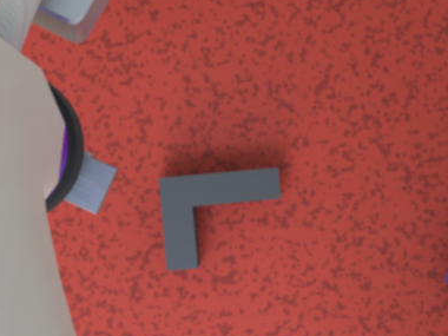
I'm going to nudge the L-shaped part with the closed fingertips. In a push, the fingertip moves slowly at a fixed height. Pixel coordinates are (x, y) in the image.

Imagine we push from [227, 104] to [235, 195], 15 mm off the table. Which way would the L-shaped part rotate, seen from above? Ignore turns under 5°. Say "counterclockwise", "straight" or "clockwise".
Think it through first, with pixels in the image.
In the image, it goes mostly down.
The center of mass is at [207, 204].
The push's line passes right of the center of mass.
Pushing down, right of the center of mass, turns it clockwise.
Answer: clockwise
